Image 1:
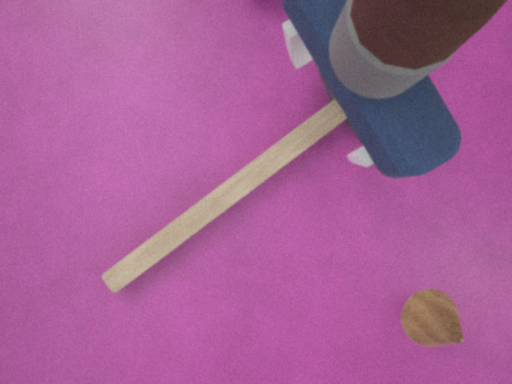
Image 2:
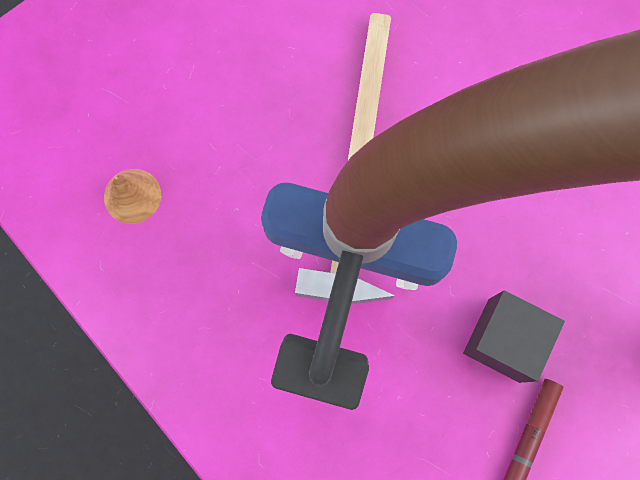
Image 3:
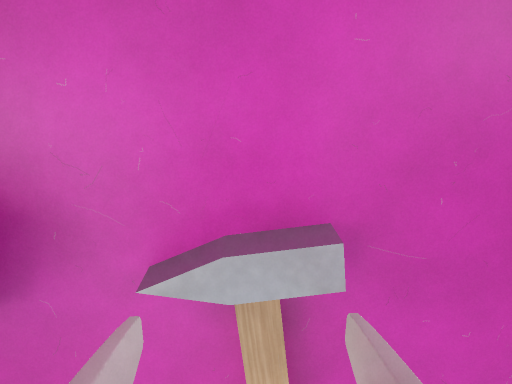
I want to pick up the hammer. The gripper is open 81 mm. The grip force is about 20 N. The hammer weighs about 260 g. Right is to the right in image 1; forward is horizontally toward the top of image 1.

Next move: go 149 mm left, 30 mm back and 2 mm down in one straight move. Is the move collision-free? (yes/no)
yes
